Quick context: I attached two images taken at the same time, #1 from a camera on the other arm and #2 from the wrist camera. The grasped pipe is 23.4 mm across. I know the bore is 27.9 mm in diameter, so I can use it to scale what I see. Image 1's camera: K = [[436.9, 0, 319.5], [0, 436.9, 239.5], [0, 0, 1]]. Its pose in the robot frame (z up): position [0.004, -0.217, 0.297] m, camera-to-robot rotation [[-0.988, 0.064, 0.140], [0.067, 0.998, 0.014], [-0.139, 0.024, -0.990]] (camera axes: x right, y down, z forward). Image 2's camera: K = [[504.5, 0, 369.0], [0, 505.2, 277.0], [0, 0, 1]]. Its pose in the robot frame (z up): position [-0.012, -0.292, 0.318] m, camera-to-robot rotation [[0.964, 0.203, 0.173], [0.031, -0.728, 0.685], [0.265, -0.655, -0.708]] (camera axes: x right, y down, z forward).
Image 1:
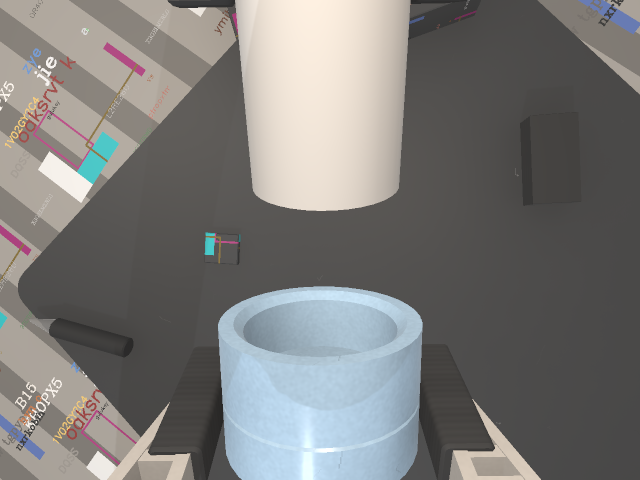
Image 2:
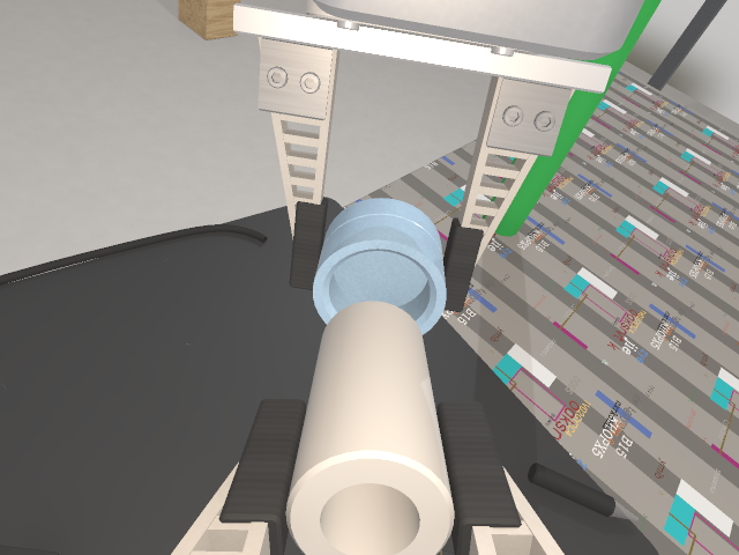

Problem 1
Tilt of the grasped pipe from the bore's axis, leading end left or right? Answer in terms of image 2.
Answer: Left
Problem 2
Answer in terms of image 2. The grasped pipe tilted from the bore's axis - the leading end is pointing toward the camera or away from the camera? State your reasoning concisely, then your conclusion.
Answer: If it were straight, the grasped pipe would be seen about 44° from end-on
It's seen about 29° from end-on
Its tail end leans 44 - 29 = 15° toward the camera, so its leading end points away from the camera
=> Away
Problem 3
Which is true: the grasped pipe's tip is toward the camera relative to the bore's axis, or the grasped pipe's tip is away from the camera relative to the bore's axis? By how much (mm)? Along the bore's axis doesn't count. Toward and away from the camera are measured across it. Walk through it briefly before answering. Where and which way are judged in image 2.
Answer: Image 2: leading end at (372, 347), bore at (379, 297)
Image 1: leading end at (325, 183), bore at (320, 317)
Let g be the gap along the axis, d the offset away from image 2's camera, and s the offset to the right in image 2
s ≈ -0.7 mm
In image 2 it looks 11.6 mm out along the axis: 0.61 g + 0.79 d = 11.6
In image 1 it looks 21.2 mm out along the axis: 0.93 g + 0.37 d - 0.03 s = 21.2
Solving: g = 24.4 mm, d = -4.2 mm
=> Toward, 4.2 mm
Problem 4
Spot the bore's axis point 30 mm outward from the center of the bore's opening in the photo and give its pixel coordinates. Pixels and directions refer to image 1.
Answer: (318, 148)
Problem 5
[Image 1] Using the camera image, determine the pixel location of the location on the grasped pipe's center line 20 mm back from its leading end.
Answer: (323, 47)
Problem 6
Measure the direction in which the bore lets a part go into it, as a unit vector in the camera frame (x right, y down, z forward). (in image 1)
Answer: [0.01, 0.98, 0.20]
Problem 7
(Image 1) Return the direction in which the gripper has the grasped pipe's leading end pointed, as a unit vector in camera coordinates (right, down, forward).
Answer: [0.02, 0.90, 0.44]
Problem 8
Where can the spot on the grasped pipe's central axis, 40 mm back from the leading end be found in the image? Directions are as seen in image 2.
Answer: (370, 476)
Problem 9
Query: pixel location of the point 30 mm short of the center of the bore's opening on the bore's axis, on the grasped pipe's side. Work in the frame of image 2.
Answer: (373, 379)
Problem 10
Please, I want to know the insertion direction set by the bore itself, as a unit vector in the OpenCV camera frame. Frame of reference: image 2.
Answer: [0.06, -0.58, 0.81]
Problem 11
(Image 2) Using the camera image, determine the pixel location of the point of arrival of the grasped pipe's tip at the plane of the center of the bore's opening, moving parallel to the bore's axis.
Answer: (377, 283)
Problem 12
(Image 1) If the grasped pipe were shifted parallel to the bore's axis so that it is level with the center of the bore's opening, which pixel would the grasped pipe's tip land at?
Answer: (326, 326)
